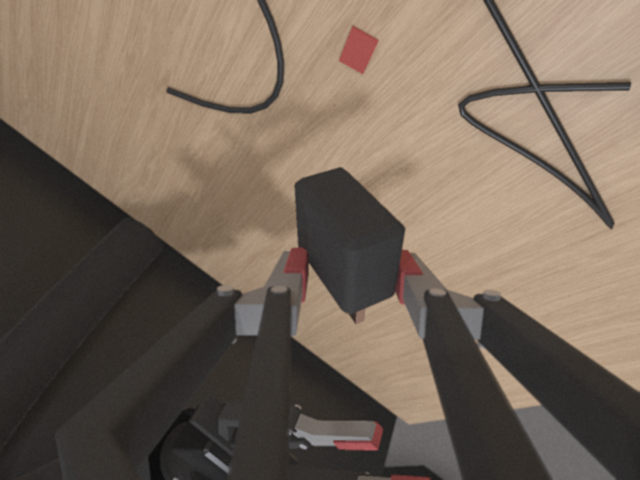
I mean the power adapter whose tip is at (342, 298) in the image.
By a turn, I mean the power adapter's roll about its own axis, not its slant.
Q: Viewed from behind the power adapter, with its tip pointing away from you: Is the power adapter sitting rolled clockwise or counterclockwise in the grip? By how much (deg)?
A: 28° counterclockwise
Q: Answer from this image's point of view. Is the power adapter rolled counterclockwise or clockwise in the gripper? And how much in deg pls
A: 28° counterclockwise
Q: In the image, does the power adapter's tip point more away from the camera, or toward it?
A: away
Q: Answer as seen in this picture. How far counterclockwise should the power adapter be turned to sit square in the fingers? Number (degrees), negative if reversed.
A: -28
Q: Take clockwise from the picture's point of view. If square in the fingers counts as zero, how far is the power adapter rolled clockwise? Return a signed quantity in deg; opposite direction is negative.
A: -28
